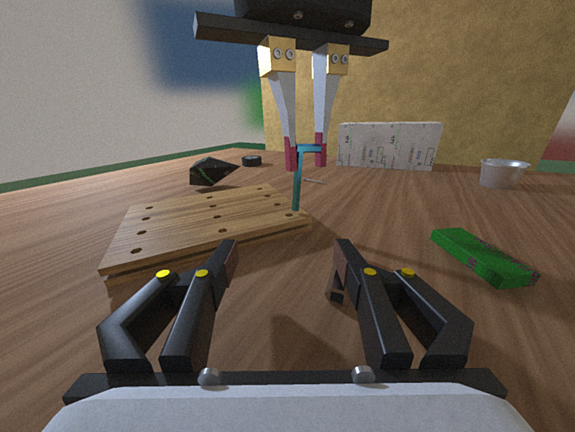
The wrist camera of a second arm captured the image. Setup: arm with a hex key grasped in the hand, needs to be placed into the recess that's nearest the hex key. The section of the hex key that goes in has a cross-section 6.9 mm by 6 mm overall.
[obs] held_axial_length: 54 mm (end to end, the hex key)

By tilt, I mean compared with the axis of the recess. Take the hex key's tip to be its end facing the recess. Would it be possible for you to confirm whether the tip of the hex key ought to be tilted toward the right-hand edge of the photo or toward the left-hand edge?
It ought to be tilted toward the right-hand edge.
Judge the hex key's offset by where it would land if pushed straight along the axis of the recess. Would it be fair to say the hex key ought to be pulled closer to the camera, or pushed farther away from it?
pulled
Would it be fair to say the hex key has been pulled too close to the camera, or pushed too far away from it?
pushed
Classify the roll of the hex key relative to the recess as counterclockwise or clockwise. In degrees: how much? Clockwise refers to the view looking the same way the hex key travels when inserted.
Hard to tell from this view: probably between 8° clockwise and 49° counterclockwise. I'd look again from closer, or from another side.
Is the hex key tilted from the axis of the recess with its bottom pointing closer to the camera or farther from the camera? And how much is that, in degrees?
Closer, 2°
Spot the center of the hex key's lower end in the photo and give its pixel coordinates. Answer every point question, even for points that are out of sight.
(295, 210)
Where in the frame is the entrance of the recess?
(288, 215)
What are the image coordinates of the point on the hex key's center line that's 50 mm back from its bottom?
(299, 148)
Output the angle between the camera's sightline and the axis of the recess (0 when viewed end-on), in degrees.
64°
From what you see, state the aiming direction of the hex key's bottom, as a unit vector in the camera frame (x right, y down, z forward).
[-0.05, 0.91, 0.40]
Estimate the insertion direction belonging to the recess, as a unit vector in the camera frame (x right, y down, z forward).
[0.03, 0.90, 0.44]
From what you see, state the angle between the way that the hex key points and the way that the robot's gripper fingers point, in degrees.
6°
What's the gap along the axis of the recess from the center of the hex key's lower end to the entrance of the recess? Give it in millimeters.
2.5 mm
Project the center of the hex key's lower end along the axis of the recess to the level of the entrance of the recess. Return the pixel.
(295, 212)
